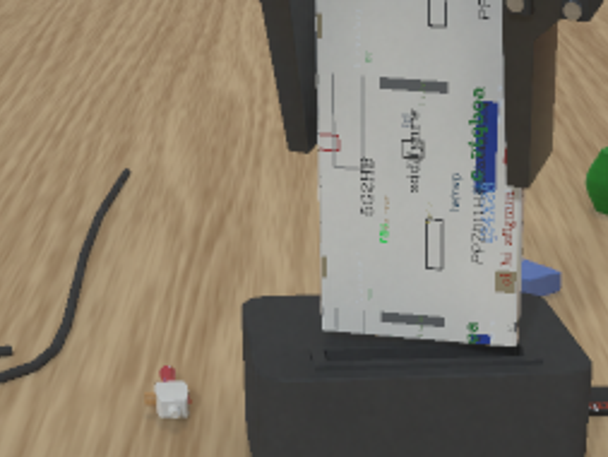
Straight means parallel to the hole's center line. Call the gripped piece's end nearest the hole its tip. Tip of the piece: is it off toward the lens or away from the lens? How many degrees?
Toward the lens, 2°
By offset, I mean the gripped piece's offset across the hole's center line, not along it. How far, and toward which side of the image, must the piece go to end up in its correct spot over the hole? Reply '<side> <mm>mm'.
right 1.6mm
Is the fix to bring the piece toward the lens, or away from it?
Toward the lens, 6.8 mm.
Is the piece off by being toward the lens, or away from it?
Away from the lens, 6.8 mm.
